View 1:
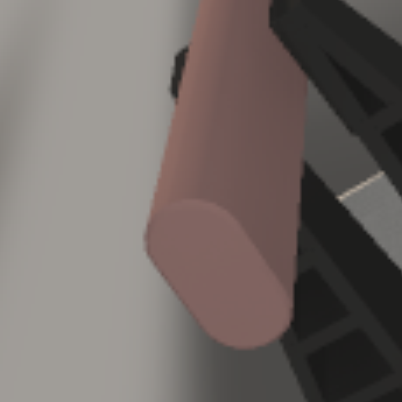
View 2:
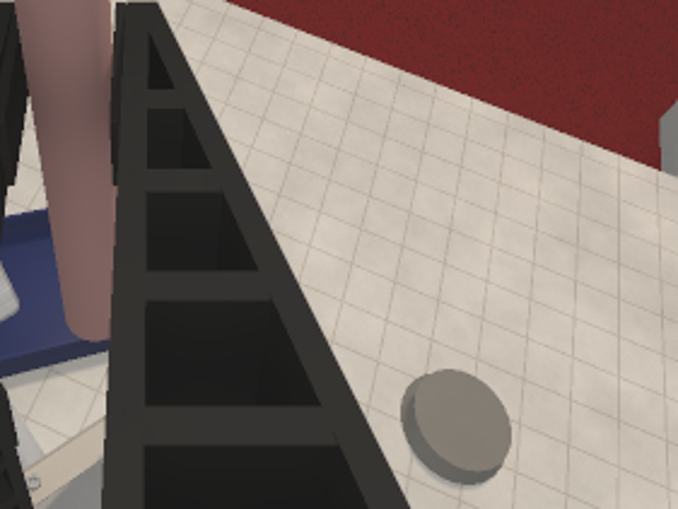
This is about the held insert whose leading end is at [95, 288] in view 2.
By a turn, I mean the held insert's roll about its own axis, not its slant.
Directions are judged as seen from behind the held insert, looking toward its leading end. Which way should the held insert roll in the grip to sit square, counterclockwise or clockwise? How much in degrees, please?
Clockwise, 6°
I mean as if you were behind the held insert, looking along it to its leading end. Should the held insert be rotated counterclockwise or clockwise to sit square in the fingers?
Clockwise
